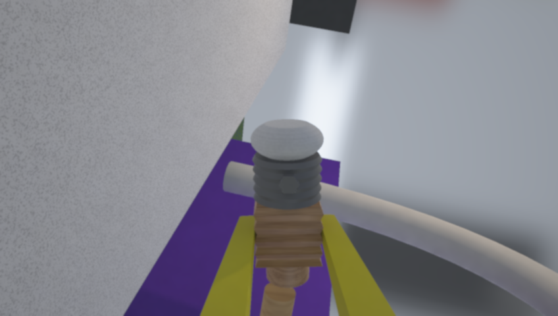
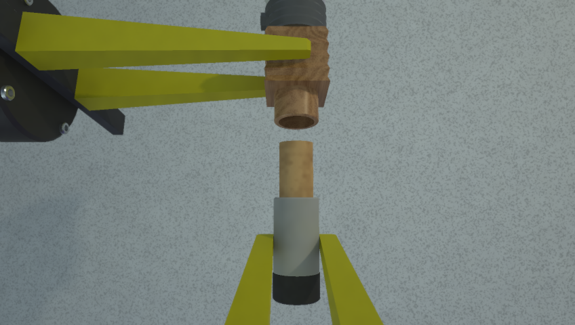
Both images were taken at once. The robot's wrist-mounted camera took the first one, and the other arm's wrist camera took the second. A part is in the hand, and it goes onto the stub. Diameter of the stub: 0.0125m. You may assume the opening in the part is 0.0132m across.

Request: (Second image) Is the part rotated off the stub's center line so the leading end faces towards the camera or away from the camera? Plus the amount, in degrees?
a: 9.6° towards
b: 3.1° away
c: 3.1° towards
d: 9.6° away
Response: a
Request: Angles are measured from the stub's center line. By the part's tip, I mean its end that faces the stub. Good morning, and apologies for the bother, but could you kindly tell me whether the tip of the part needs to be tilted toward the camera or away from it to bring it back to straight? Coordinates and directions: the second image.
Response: Away
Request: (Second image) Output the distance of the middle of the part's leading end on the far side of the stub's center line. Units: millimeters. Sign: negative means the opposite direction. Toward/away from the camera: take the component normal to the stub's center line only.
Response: -1.8
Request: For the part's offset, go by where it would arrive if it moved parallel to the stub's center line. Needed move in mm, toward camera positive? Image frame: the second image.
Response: -1.8 mm
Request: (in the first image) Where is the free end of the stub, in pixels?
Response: (280, 291)
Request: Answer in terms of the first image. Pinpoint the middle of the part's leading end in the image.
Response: (287, 275)
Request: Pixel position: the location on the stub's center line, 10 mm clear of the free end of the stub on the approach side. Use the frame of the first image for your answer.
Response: (284, 269)
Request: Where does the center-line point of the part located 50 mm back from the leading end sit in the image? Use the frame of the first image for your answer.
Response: (287, 151)
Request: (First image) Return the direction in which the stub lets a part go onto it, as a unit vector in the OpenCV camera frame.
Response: [-0.16, 0.95, 0.28]
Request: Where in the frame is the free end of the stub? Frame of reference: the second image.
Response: (296, 142)
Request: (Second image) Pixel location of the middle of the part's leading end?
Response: (296, 122)
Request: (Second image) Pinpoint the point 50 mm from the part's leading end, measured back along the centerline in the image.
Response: (295, 5)
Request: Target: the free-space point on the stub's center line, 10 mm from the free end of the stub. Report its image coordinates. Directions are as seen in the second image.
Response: (296, 116)
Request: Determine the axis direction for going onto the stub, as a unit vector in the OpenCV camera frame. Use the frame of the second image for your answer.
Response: [0.00, 1.00, -0.09]
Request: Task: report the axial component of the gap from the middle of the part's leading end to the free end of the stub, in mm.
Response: 7.5 mm
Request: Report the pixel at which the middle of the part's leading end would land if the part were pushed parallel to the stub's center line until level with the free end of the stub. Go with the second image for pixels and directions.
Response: (296, 142)
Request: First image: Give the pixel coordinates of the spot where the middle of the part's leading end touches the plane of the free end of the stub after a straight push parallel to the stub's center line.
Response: (284, 291)
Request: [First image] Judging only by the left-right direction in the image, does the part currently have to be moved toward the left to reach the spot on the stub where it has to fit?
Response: Yes
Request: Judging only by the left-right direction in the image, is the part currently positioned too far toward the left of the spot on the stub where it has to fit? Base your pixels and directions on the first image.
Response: No
